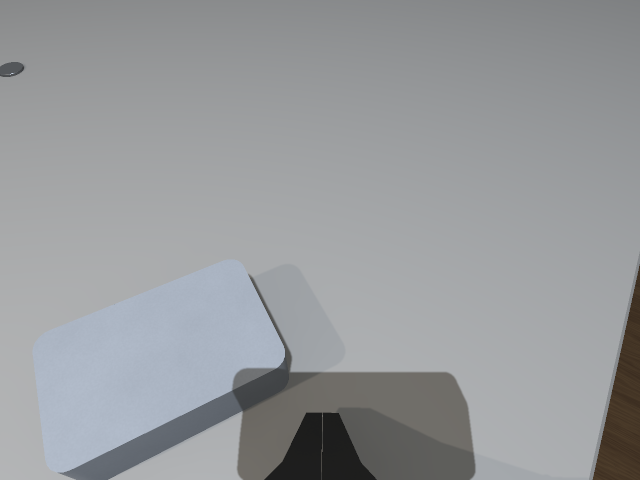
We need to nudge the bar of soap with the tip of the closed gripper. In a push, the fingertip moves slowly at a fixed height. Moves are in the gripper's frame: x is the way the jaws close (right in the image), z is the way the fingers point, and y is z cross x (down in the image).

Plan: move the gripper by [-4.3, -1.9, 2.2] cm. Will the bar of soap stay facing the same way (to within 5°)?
No.

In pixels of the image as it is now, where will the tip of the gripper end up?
[221, 351]

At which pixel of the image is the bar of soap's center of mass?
[167, 361]
